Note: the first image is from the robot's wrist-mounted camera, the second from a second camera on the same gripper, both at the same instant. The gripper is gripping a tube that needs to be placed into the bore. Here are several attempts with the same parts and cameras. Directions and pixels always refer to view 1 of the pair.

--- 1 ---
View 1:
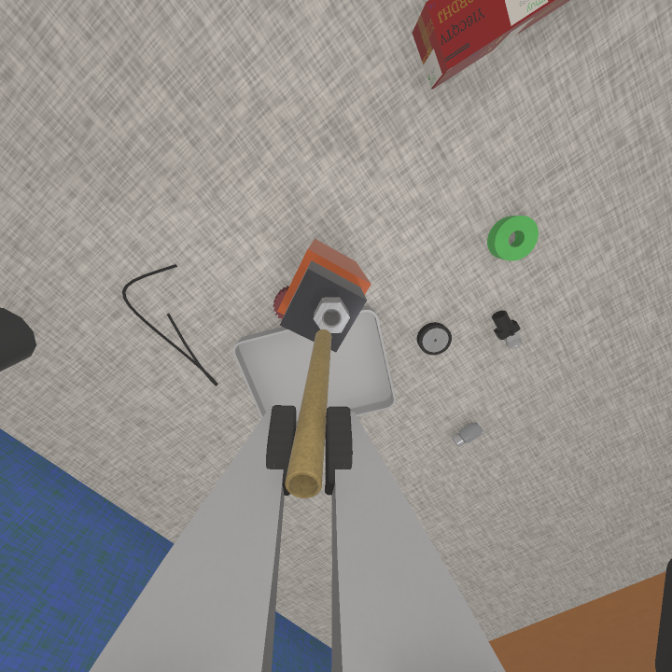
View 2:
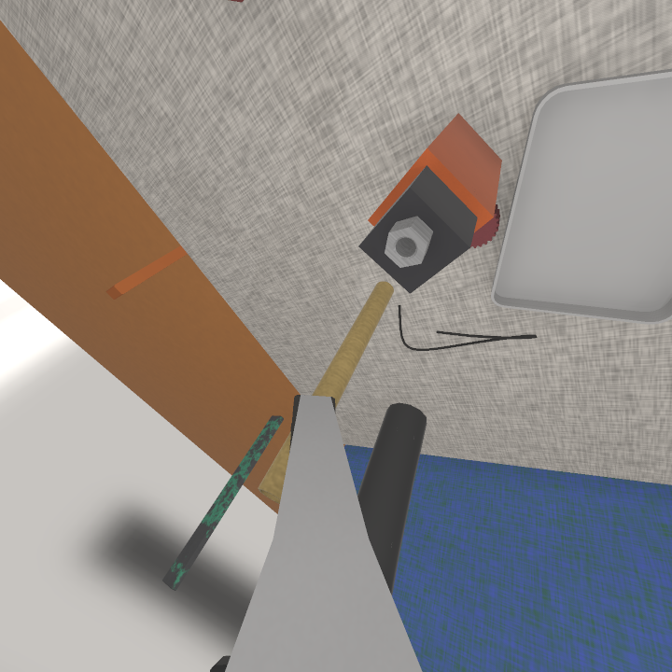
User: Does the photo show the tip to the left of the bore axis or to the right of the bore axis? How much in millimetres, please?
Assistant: Left, 4 mm
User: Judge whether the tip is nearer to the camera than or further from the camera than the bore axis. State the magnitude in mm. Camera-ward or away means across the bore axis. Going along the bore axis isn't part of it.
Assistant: 0 mm
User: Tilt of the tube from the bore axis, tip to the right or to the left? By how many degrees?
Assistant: Right, 2 degrees
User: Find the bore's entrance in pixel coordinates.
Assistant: (331, 318)

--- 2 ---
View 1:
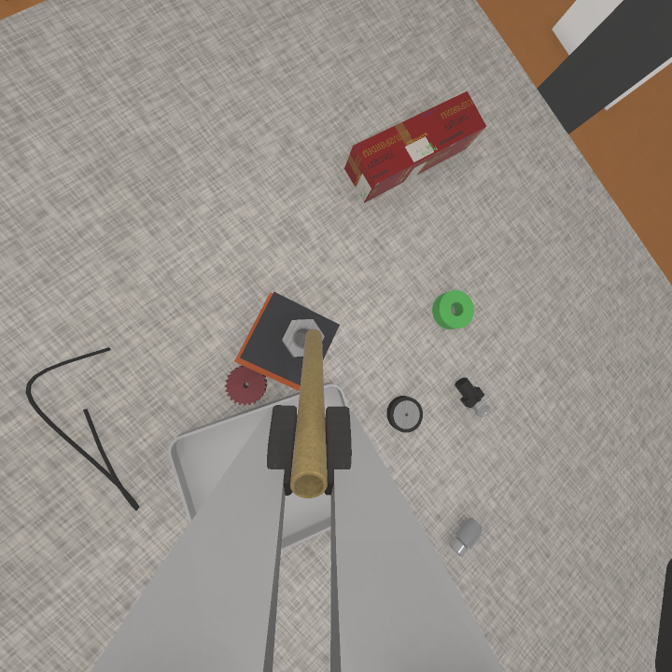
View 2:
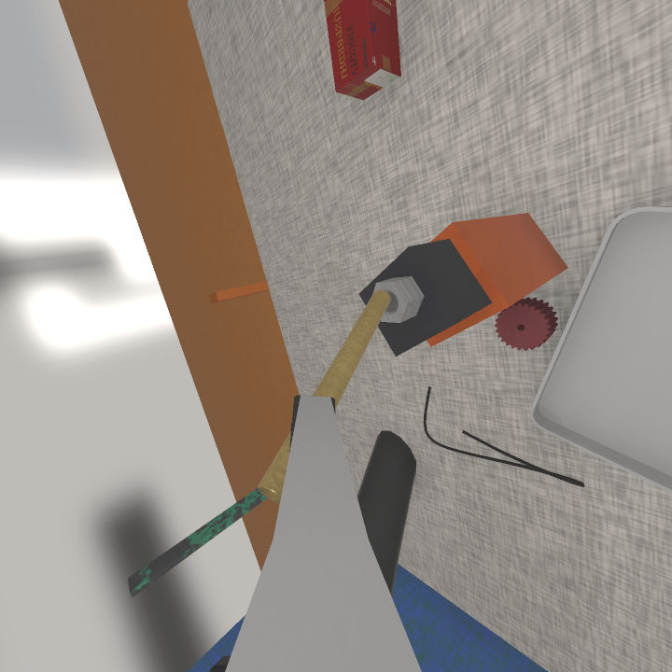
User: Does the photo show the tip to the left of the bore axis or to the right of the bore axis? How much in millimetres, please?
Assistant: Right, 4 mm
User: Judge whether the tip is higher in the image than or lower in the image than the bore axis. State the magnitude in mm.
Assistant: 0 mm
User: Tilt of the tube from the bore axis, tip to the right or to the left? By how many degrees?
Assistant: Right, 7 degrees
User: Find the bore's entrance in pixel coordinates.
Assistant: (303, 337)

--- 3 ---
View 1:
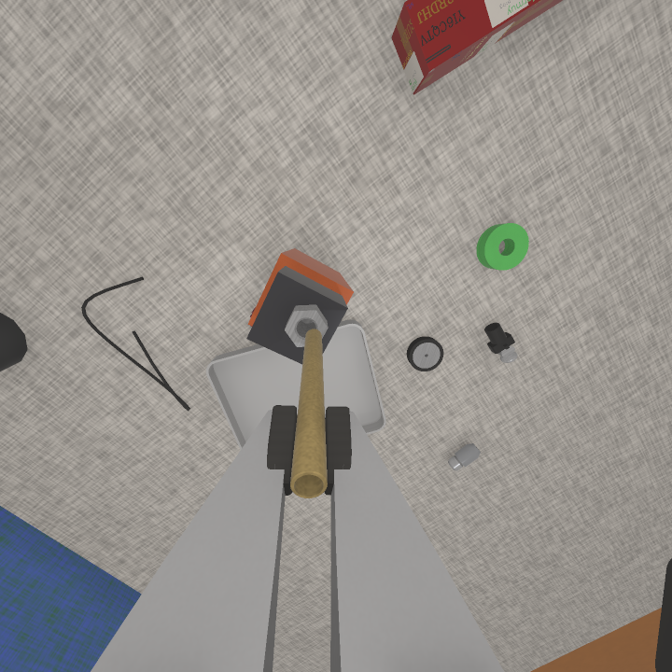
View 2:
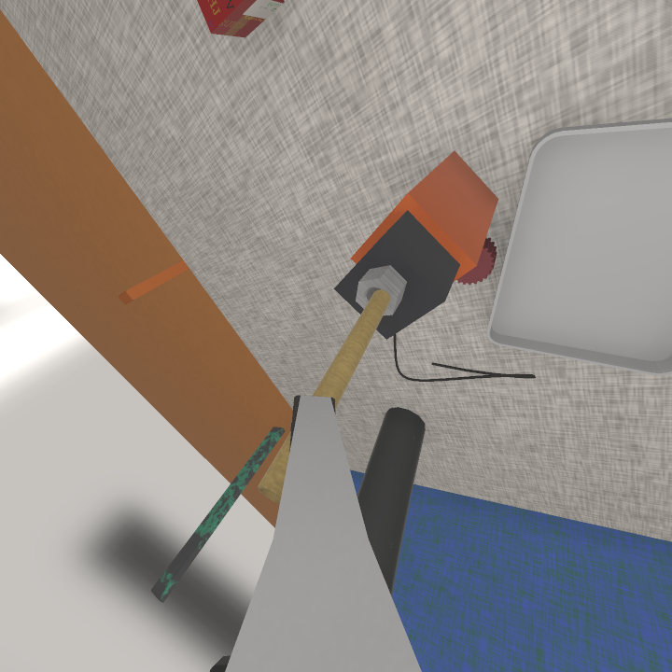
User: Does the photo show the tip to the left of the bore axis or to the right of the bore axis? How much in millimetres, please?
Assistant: Right, 4 mm
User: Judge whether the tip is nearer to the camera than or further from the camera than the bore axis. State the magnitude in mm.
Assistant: Further, 3 mm
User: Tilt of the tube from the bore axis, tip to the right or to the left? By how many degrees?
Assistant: 0 degrees
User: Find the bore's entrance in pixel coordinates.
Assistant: (306, 329)
